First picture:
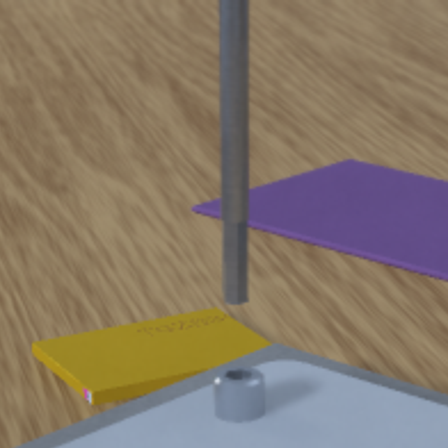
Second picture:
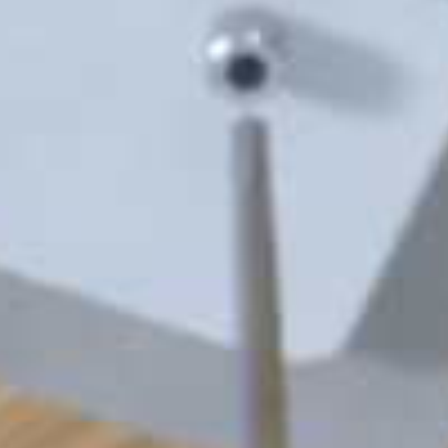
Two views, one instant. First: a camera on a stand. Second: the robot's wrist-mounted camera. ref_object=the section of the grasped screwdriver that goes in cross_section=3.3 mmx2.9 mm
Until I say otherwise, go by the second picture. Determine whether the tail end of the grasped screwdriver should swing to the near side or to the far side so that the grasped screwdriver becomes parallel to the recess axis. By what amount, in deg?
Near side, 2°
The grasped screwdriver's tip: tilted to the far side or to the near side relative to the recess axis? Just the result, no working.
Near side
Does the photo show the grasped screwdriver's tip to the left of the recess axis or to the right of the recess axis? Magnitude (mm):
0.0 mm
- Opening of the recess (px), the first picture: (238, 374)
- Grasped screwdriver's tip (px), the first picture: (235, 301)
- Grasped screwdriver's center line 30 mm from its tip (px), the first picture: (233, 40)
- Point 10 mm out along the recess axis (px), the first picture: (235, 295)
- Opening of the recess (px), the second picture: (247, 72)
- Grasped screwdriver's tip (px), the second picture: (249, 131)
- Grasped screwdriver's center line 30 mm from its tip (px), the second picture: (259, 361)
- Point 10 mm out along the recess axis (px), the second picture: (248, 137)
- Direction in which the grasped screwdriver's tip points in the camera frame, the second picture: [-0.05, -0.67, 0.74]
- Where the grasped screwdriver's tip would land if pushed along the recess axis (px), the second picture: (247, 71)
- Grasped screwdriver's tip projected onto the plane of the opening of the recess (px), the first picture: (238, 374)
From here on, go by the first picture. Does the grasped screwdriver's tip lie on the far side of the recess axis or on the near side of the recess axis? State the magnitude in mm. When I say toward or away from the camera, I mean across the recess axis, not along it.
Far side, 0.1 mm
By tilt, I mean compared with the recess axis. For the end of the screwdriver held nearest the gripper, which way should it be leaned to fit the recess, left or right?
left
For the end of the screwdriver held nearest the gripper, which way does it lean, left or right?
right
